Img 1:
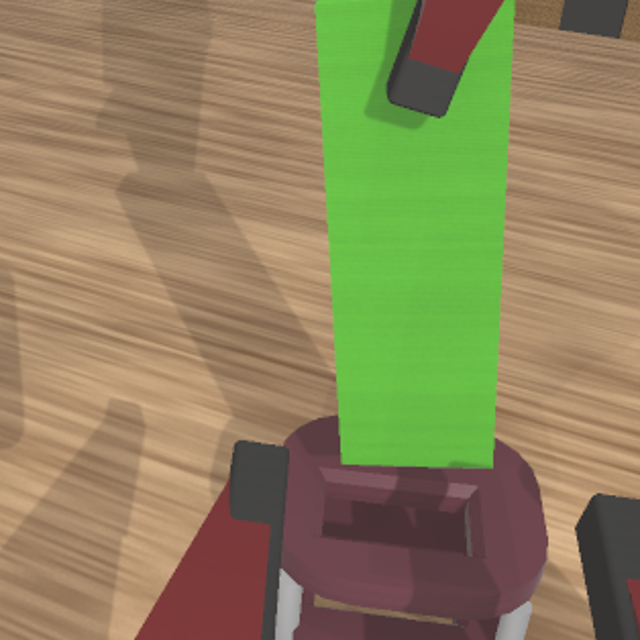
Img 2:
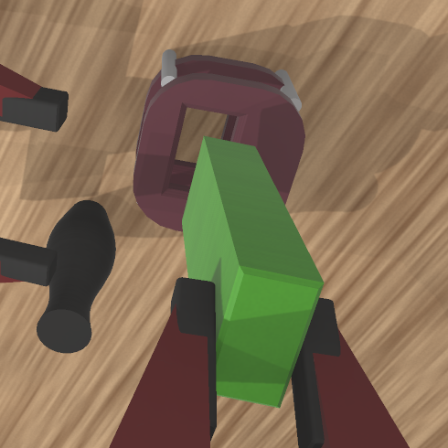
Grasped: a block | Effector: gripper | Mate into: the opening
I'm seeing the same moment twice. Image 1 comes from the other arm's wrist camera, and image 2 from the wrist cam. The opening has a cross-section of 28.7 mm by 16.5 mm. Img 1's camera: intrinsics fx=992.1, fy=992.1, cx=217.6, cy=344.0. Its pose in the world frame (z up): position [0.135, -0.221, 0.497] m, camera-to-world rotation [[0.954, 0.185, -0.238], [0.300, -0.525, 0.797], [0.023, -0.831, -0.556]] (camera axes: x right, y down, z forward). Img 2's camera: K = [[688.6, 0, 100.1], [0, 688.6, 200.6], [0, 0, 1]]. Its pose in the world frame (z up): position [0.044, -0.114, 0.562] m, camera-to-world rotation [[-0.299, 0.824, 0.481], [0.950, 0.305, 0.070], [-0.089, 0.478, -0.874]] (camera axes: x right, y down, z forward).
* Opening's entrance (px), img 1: (397, 510)
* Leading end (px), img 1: (416, 444)
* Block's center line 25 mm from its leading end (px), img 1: (416, 335)
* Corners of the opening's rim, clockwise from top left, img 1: (327, 474), (469, 491), (474, 549), (322, 530)
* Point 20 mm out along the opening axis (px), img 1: (411, 431)
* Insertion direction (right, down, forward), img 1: [-0.02, 0.83, 0.56]
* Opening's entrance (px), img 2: (202, 156)
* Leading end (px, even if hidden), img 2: (217, 183)
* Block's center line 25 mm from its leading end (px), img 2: (225, 214)
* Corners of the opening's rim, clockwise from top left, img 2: (187, 109), (239, 119), (217, 199), (168, 191)
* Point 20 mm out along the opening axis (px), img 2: (205, 185)
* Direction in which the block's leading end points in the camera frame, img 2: [0.07, -0.36, 0.93]
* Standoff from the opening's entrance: 13.6 mm
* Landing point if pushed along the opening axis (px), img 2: (214, 164)
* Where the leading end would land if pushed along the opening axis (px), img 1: (407, 497)

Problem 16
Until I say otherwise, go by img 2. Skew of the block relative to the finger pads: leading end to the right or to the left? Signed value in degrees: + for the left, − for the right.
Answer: 0

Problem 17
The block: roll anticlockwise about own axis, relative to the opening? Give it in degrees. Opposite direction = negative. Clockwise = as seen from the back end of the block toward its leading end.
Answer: -1

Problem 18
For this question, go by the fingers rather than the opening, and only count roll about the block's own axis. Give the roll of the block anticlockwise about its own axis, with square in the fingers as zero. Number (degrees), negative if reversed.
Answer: -4

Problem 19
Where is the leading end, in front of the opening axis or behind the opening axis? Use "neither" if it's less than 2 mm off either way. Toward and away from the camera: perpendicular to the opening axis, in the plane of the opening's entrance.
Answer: Behind

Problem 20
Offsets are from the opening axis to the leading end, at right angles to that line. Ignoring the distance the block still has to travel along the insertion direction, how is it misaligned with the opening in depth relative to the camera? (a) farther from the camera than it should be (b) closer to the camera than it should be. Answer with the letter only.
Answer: a

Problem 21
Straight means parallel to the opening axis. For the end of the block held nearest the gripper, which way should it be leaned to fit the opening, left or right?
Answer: left

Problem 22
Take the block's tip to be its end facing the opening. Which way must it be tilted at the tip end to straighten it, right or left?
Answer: right

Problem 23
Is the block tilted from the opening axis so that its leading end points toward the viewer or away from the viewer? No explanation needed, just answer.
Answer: Away

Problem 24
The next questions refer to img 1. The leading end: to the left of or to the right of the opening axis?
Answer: Right
